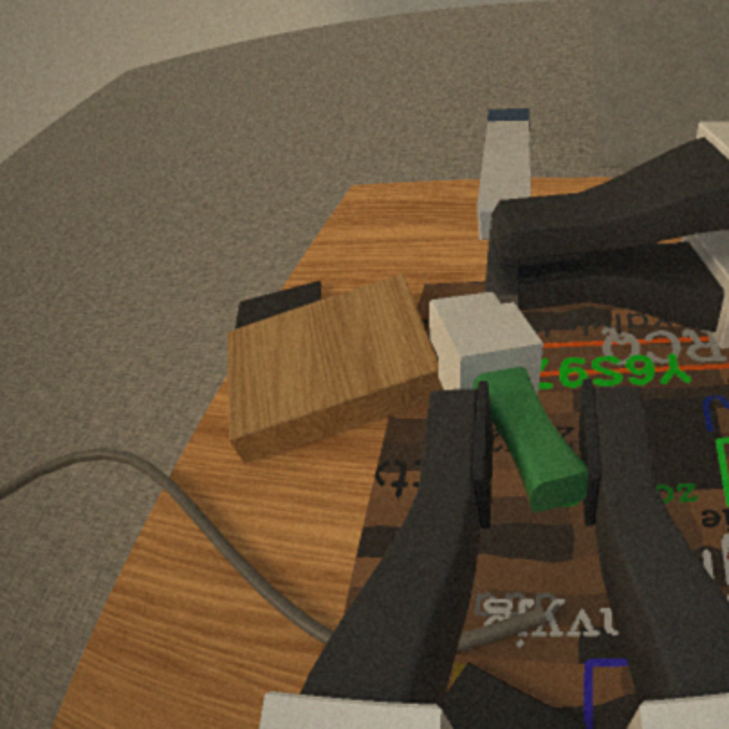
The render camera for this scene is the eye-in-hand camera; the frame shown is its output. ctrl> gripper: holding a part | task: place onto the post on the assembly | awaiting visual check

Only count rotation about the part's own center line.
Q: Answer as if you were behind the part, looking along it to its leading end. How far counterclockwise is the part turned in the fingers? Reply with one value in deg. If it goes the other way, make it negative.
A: -6
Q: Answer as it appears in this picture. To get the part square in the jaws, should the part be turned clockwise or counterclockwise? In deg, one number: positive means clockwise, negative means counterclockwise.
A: -6
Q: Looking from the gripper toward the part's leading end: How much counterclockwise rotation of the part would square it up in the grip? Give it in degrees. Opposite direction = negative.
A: 6
